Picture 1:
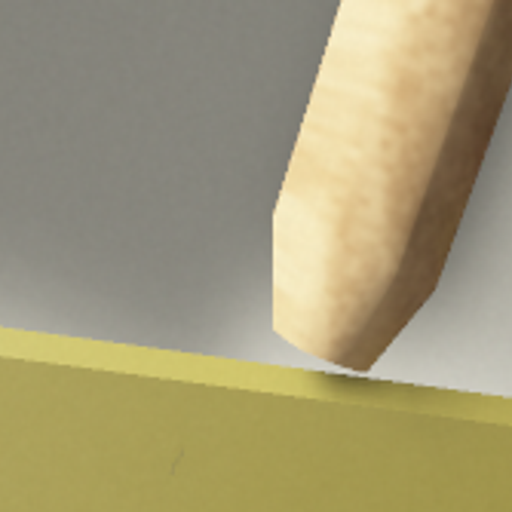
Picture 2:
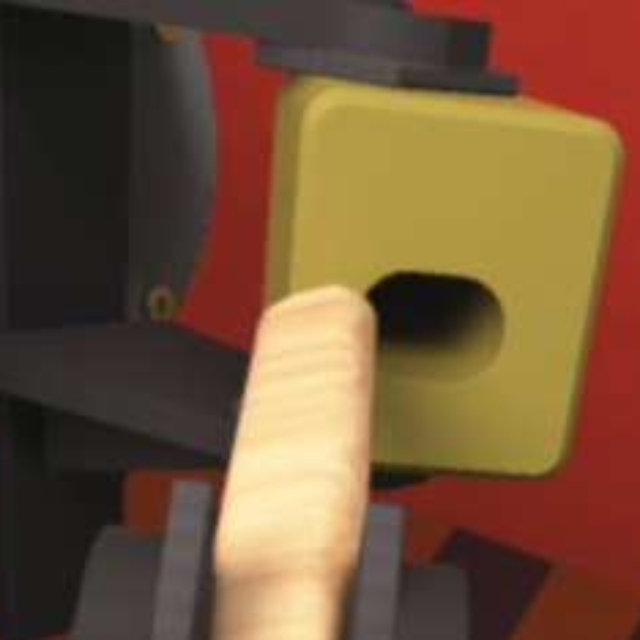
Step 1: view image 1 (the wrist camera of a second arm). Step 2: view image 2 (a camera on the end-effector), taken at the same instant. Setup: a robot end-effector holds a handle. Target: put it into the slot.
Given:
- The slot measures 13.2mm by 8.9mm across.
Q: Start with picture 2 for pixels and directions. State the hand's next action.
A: Swing the handle's tail end 8 degrees right and 12 degrees up in the image, pivoting on its leading end. Turn it 21 degrees clockwise, as seen from its tail end. Move the handle 9.7 mm right and 1.9 mm down in the image. Then guide it straight in.
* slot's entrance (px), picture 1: x=334, y=373
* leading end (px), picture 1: x=319, y=350
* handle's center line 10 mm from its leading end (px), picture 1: x=405, y=98
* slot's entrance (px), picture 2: x=430, y=327
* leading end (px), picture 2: x=319, y=308
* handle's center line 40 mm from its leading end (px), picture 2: x=284, y=582
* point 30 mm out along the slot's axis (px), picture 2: x=500, y=424
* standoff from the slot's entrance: 0.8 mm
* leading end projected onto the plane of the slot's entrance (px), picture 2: x=318, y=306
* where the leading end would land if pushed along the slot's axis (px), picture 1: x=317, y=370

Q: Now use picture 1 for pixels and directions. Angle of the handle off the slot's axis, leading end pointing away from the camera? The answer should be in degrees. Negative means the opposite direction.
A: 7

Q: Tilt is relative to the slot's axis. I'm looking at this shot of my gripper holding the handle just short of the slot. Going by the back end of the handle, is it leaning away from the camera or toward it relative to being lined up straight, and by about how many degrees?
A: Toward the camera, 7°
